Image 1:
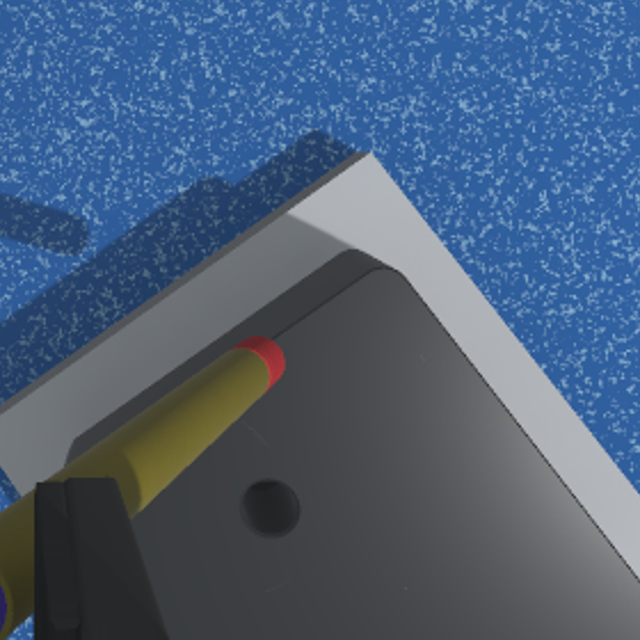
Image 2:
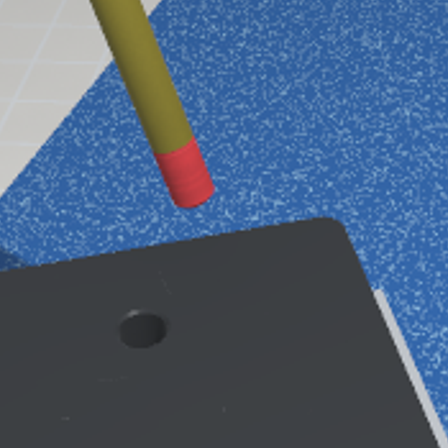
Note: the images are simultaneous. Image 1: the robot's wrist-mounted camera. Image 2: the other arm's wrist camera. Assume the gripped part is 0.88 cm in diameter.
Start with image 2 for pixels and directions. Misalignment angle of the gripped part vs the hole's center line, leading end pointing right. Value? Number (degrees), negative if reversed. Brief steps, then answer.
Leading end at (195, 198)
30 mm back along its center line: (143, 71)
If it were straight, that would be at (182, 73)
The difference has a component of 38.4 px left
At about 5.27 px/mm, that's 38.4 / 5.27 = 7.3 mm
Its rear end leans asin(7.3 / 30) = 14° that way, so its leading end points right
Final answer: 14
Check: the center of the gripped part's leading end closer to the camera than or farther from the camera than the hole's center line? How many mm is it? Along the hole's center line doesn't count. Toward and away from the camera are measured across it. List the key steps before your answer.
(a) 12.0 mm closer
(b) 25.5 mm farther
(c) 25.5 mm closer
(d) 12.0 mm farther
Image 2: leading end at (195, 198), hole at (142, 328)
Image 1: leading end at (260, 360), hole at (269, 508)
Let g be the gap along the axis, d the offset away from image 2's camera, and s the offset to the right in image 2
s ≈ 13.4 mm
In image 2 it looks 24.4 mm out along the axis: 0.73 g + 0.68 d - 0.03 s = 24.4
In image 1 it looks -24.2 mm out along the axis: 0.29 g - 0.92 d - 0.28 s = -24.2
Solving: g = 10.3 mm, d = 25.5 mm
Final answer: b
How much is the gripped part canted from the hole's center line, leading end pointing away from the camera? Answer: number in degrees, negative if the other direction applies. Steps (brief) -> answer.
If it were straight, the gripped part would be seen about 52° from end-on
It's seen about 61° from end-on
Its rear end leans 61 - 52 = 9° farther from the camera, so its leading end points closer to the camera
Final answer: -9
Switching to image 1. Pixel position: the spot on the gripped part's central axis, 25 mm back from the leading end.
(226, 387)
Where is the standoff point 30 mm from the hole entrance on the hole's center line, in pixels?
(285, 565)
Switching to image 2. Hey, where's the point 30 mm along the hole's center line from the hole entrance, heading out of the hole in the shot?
(124, 205)
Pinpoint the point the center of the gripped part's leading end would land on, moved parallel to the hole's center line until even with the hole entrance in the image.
(199, 236)
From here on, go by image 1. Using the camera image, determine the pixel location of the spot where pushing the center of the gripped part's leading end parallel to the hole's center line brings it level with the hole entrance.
(256, 350)
